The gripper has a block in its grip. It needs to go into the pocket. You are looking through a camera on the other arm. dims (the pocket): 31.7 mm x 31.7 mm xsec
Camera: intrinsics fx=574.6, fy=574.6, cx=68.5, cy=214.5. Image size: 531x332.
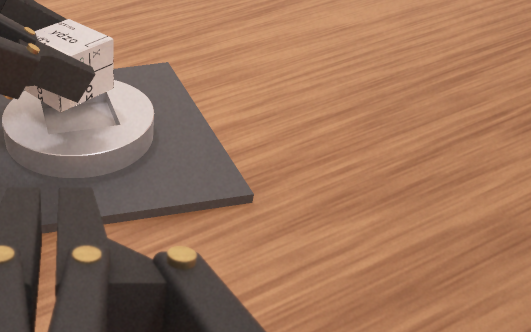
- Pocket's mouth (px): (78, 111)
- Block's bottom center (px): (66, 89)
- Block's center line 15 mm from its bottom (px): (64, 58)
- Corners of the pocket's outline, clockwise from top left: (40, 98), (106, 90), (120, 124), (48, 134)
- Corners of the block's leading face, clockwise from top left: (22, 88), (71, 68), (111, 89), (60, 112)
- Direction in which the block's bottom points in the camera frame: [0.06, 0.76, 0.65]
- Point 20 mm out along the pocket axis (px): (76, 70)
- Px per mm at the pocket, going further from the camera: 1.1
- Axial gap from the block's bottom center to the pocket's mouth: 8.6 mm
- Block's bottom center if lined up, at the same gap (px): (77, 94)
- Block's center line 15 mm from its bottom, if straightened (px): (64, 58)
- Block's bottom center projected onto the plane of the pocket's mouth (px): (67, 106)

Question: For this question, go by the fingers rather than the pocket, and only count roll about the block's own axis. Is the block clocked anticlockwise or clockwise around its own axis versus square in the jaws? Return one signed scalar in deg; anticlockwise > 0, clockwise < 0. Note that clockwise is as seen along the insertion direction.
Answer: +29

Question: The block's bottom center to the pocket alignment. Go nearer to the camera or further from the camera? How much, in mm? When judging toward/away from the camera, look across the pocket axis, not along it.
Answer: Nearer, 5.3 mm

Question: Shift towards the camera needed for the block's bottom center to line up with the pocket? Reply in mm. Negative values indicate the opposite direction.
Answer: +5.3

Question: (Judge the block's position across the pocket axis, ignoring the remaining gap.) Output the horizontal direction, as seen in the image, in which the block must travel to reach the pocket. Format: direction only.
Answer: right

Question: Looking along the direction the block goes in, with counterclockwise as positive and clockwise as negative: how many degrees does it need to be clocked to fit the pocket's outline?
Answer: -29°

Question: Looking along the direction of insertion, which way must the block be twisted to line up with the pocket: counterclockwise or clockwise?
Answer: clockwise
